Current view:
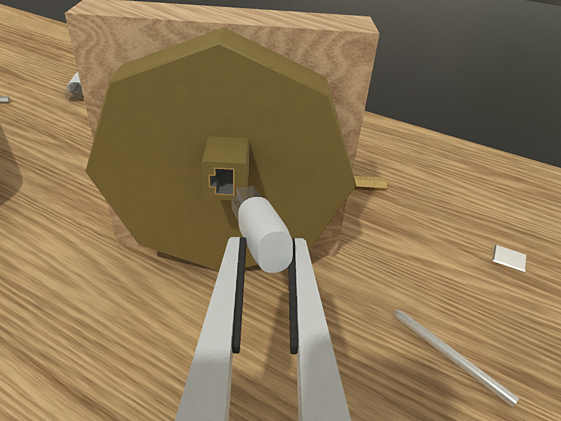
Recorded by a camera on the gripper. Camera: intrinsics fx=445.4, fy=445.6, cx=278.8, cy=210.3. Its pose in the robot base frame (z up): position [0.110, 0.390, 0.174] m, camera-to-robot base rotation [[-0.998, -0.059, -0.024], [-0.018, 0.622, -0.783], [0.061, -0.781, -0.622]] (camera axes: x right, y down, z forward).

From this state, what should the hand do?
Tilt the grasped Ethernet connector's back end 14° left and 17° away from the camera, pivoting on its leading end. Shift the grasped Ethernet connector 9.0 mm left and 1.8 mm toward the camera. Then slide it straight in.

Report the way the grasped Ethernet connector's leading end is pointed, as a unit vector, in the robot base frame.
[0.29, -0.92, -0.25]

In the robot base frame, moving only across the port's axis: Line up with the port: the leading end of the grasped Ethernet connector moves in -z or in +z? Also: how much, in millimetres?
+z, 2.8 mm

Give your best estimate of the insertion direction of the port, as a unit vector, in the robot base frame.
[0.02, -1.00, 0.00]
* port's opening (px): [224, 181]
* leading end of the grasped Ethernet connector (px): [245, 200]
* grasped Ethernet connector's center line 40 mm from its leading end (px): [274, 250]
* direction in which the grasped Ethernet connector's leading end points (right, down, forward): [-0.29, -0.40, 0.87]
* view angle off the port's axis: 35°
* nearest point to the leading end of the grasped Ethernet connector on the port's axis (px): [222, 193]
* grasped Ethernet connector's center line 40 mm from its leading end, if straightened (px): [237, 278]
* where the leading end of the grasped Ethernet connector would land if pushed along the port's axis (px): [246, 188]
